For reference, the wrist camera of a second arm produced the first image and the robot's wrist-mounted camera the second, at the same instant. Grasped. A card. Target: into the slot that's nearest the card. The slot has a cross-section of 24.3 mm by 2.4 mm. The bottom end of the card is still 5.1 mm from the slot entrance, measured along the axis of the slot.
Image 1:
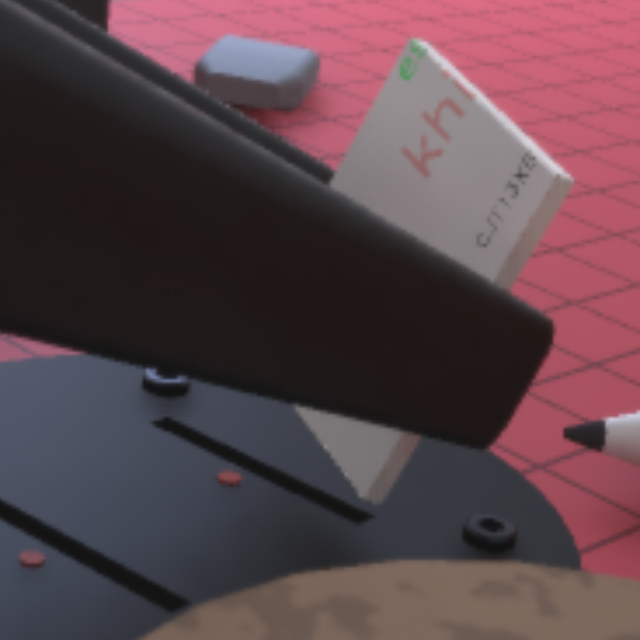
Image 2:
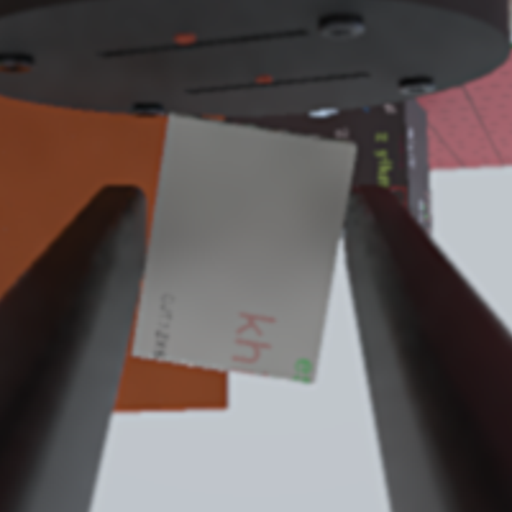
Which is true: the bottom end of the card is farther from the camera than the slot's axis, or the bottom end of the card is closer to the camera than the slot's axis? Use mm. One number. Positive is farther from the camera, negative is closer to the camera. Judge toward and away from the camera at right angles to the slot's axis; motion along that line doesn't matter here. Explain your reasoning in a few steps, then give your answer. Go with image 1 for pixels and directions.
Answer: Image 1: leading end at [308, 419], slot at [259, 468]
Image 2: leading end at [263, 128], slot at [274, 83]
Let g be the gap along the axis, d the offset away from image 1's camera, and s the offset to the right in image 1
s ≈ 3.7 mm
In image 1 it looks 4.8 mm out along the axis: 0.9 g + 0.44 d - 0.01 s = 4.8
In image 2 it looks -1.6 mm across the axis (right is positive): 0.83 d - 0.55 s = -1.6
Solving: g = 5.1 mm, d = 0.5 mm
So: 0.5

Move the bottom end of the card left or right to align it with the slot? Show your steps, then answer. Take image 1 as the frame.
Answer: Leading end at [308, 419], slot at [259, 468]
Gap along the axis ≈ 5.1 mm
Pushed straight in, it lands at [301, 471]
Its miss has a component of 42.3 px right
Scale that way ≈ 11.34 px/mm
Offset = 42.3 / 11.34 = 3.7 mm
So: left

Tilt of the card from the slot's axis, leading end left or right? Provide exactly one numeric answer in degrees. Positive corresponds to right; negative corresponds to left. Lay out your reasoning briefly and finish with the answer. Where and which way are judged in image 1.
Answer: Leading end at [308, 419]
30 mm back along its center line: [477, 125]
If it were straight, that would be at [356, 86]
The difference has a component of 125.4 px right
At about 12.25 px/mm, that's 125.4 / 12.25 = 10.2 mm
Its back end leans asin(10.2 / 30) = 20° that way, so its leading end points left
So: -20

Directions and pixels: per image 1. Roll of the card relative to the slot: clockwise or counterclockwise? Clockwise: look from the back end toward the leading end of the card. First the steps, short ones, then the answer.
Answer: Across its leading end, its midline runs from [299, 418] to [318, 421]
Matched to the slot, that would run from [302, 420] to [315, 419]
So it's rolled about 21° clockwise
So: clockwise
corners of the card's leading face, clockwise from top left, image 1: [242, 342], [260, 346], [381, 504], [362, 501]
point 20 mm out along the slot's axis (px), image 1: [287, 256]
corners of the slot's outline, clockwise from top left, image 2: [182, 90], [366, 72], [371, 76], [190, 93]
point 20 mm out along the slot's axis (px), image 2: [278, 243]
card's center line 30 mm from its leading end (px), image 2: [226, 353]
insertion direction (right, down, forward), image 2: [-0.02, -0.98, 0.18]
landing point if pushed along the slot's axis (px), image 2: [262, 89]

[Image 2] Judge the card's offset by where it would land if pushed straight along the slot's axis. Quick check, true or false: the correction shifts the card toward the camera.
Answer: True

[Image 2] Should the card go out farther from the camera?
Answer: No
